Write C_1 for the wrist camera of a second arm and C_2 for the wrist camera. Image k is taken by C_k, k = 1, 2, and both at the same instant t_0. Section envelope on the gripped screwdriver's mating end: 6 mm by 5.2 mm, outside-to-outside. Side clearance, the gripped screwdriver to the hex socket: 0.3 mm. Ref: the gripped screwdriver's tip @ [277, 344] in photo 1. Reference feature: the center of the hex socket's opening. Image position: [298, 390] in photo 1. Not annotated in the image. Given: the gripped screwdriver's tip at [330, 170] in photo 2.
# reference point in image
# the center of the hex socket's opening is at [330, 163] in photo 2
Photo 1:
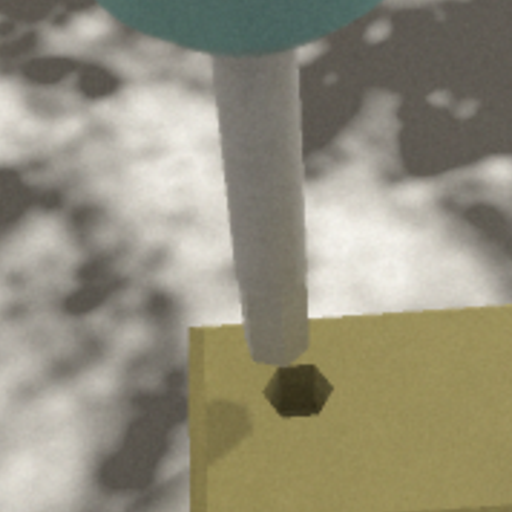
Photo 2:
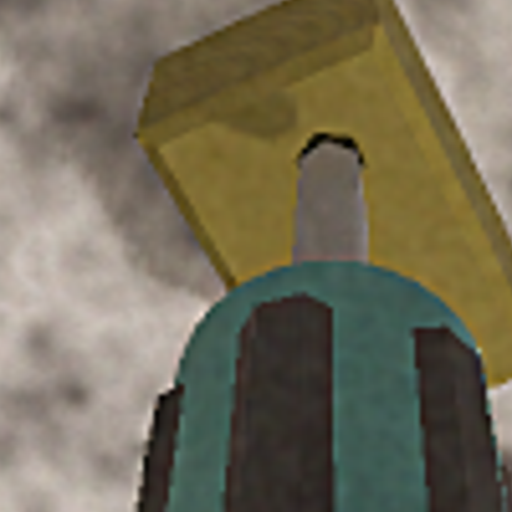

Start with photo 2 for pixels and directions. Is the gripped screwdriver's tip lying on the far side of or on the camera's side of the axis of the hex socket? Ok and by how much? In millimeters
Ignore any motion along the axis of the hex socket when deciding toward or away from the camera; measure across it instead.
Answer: camera's side, 1.8 mm

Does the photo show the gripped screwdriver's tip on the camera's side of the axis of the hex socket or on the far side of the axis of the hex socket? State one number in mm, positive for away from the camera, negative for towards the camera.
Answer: -1.8

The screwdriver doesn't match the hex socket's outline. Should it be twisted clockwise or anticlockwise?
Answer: anticlockwise
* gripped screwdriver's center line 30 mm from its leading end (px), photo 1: [256, 82]
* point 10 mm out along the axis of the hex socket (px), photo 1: [294, 322]
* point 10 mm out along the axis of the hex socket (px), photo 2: [330, 205]
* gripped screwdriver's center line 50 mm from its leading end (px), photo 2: [330, 466]
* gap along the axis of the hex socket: 6.1 mm
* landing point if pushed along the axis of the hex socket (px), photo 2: [330, 145]
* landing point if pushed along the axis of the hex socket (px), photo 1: [280, 384]
